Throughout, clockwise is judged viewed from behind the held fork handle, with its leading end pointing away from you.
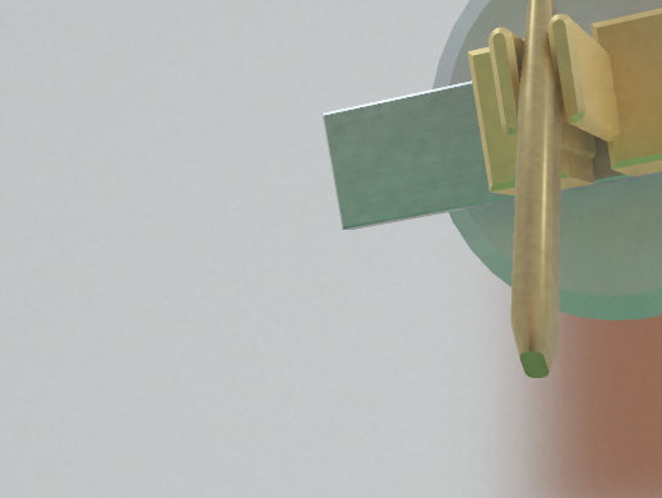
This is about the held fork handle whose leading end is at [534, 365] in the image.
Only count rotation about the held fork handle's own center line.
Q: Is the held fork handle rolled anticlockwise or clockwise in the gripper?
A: anticlockwise
